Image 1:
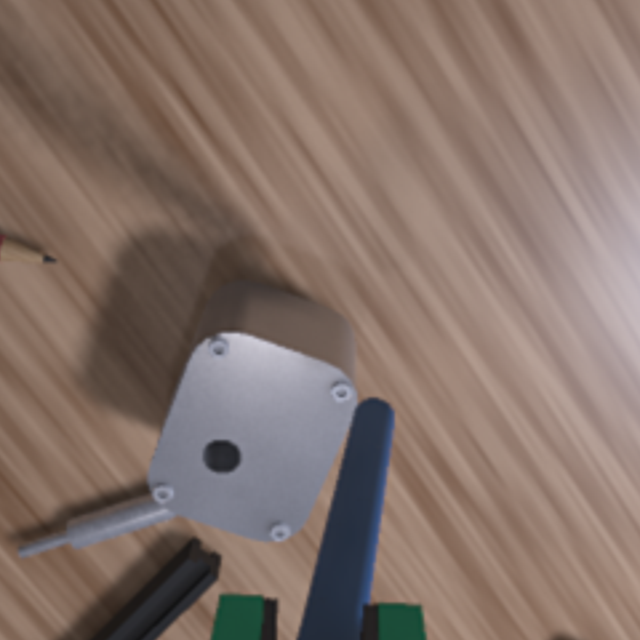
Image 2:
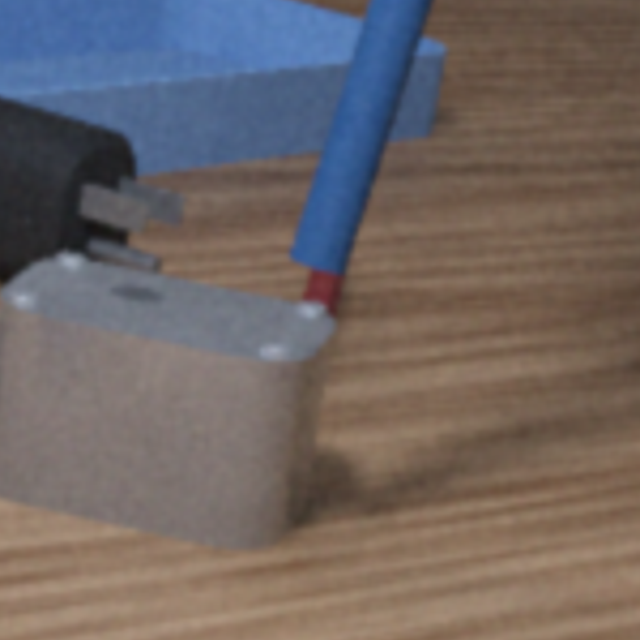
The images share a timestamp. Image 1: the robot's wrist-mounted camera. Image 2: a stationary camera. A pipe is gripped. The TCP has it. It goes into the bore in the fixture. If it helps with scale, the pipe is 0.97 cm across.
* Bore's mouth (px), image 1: x=221, y=456
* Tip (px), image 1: x=374, y=417
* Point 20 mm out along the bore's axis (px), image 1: x=212, y=502
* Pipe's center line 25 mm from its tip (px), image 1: x=365, y=459
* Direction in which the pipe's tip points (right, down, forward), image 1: [0.12, -0.19, 0.98]
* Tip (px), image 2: x=316, y=265
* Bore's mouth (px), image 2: x=139, y=294
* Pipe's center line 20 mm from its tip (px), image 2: x=354, y=146
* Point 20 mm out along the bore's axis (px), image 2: x=156, y=181
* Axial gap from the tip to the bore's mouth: 18 mm
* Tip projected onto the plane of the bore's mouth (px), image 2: x=298, y=371
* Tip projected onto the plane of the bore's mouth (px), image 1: x=372, y=380
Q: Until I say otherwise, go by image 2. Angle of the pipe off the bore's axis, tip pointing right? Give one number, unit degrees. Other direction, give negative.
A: -8.4
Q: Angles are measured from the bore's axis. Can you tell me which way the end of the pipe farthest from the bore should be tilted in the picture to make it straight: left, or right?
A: Left
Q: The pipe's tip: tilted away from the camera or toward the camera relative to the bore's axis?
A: Toward
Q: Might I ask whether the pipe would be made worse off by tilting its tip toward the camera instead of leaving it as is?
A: Yes
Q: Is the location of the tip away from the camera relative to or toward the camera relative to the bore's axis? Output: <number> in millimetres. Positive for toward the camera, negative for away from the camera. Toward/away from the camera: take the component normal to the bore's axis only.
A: +33
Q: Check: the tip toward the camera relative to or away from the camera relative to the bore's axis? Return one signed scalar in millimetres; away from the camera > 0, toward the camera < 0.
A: -33
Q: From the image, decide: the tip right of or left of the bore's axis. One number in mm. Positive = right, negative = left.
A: +29
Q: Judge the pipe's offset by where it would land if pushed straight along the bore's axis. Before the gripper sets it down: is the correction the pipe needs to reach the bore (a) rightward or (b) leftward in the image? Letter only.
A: b
